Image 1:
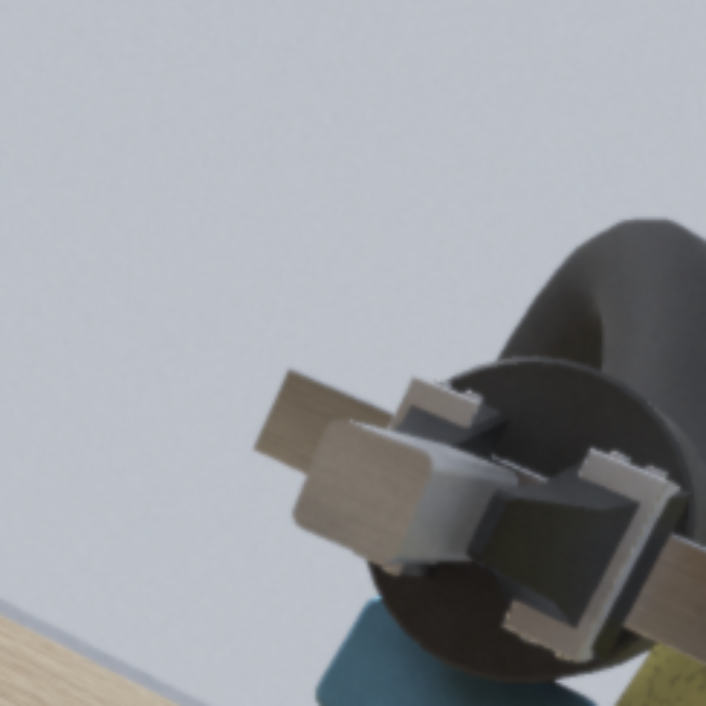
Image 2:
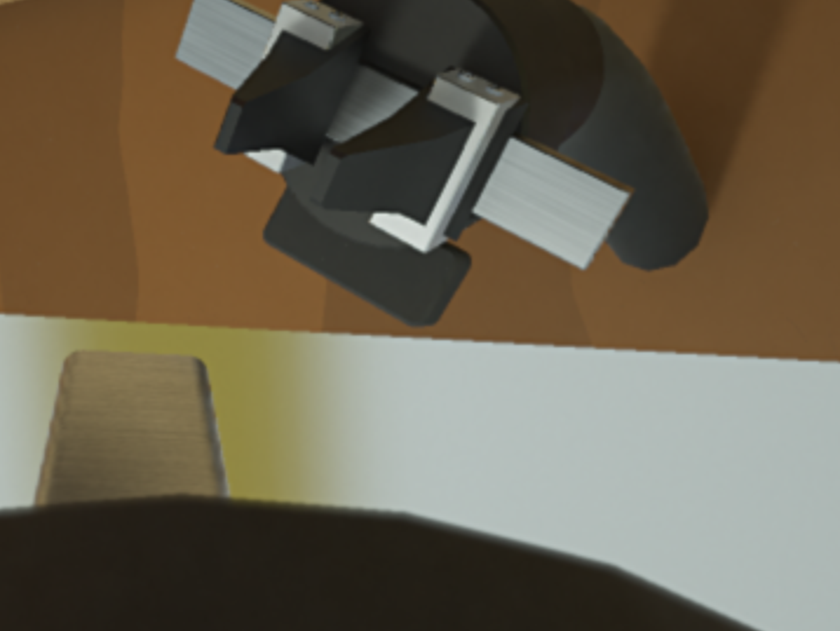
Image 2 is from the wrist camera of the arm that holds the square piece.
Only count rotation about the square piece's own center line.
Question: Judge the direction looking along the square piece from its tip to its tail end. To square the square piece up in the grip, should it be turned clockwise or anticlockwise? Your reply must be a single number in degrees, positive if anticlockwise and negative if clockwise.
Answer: -2
